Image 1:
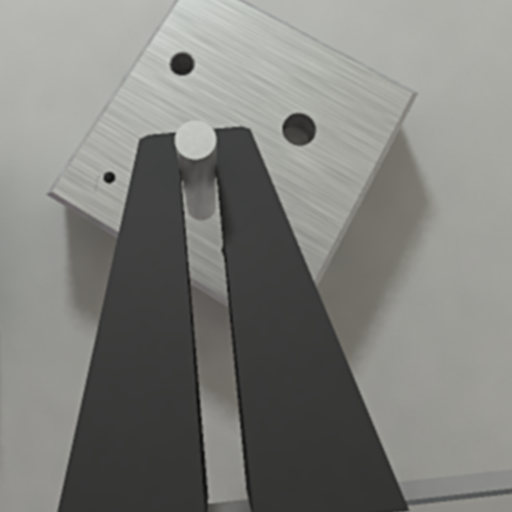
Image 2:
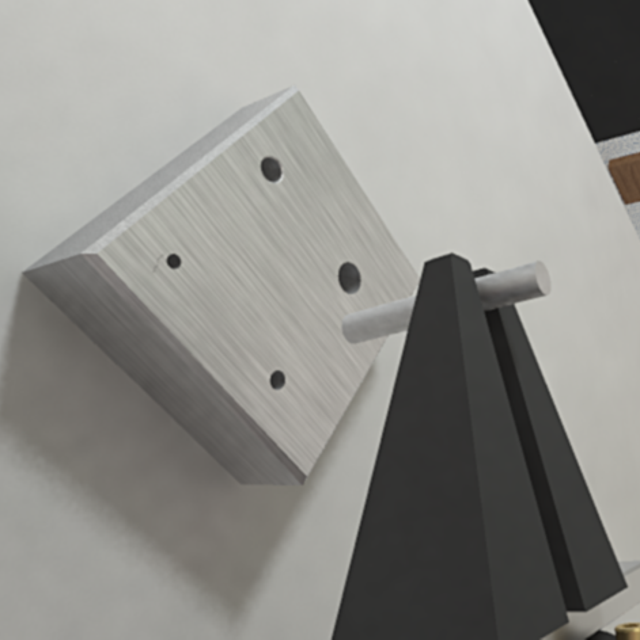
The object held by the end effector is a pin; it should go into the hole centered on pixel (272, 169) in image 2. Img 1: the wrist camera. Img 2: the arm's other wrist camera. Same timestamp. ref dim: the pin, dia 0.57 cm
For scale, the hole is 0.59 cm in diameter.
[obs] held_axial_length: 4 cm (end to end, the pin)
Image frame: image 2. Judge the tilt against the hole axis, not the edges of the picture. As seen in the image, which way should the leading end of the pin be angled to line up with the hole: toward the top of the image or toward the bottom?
top

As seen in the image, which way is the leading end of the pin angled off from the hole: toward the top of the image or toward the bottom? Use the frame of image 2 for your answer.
bottom

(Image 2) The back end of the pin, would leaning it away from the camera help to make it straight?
No

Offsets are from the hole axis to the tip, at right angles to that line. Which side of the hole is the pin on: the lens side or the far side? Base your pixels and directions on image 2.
the lens side

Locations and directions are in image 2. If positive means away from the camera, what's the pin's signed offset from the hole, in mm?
-16 mm

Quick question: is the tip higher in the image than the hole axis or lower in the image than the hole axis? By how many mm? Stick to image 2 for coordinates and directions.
36 mm lower
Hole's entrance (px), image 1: (182, 64)
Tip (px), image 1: (201, 206)
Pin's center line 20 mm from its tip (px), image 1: (199, 178)
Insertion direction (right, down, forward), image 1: [0.00, 0.29, 0.96]
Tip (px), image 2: (352, 328)
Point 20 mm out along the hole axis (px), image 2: (337, 146)
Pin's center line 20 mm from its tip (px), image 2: (439, 305)
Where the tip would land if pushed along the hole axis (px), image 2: (260, 342)
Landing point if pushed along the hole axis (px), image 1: (204, 220)
